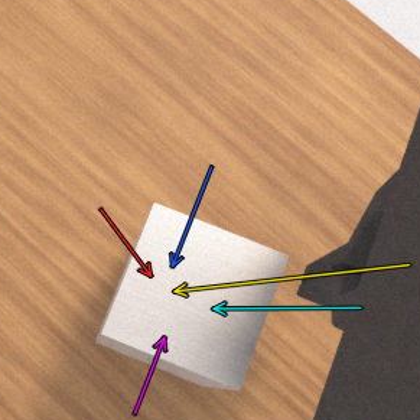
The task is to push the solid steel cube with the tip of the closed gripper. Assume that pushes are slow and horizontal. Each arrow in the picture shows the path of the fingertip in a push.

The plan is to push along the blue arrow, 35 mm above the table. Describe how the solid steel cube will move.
It slides, and turns counterclockwise by about 10° (seen from above).
